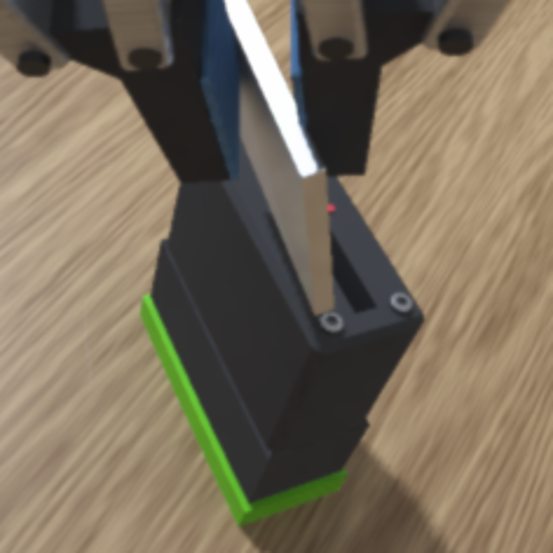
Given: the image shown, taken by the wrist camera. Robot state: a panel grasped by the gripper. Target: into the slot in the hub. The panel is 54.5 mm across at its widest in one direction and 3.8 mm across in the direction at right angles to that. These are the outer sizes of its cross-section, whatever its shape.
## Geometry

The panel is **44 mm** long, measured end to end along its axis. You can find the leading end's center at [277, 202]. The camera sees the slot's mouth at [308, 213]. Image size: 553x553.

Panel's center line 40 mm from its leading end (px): [259, 67]
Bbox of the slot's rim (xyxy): [247, 127, 377, 313]
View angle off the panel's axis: 35°
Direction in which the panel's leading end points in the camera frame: [0.01, 0.49, 0.87]
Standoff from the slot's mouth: 16 mm
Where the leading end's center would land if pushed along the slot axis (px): [261, 252]
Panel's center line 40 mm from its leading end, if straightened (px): [330, 49]
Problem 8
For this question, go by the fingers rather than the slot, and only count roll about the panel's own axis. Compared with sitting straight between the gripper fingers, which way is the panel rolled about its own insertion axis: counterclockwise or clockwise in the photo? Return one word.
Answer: counterclockwise
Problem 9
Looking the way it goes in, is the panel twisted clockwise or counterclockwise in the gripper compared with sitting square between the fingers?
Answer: It's twisted counterclockwise in the gripper.
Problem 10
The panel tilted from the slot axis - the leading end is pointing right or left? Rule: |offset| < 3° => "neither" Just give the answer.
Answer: Right
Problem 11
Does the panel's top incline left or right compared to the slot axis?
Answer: Left
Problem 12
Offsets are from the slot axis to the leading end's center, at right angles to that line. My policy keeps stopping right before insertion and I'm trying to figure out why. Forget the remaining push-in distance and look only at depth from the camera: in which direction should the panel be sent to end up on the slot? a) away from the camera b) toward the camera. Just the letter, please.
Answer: a
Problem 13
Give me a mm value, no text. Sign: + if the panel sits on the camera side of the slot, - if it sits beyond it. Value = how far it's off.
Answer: 16
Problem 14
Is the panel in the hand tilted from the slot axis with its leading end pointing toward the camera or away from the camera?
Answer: Away
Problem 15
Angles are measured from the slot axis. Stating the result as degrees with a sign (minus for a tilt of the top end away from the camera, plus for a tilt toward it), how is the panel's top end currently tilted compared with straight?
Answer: +13°
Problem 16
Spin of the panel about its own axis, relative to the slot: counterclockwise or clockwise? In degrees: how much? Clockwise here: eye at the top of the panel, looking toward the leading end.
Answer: Clockwise, 6°
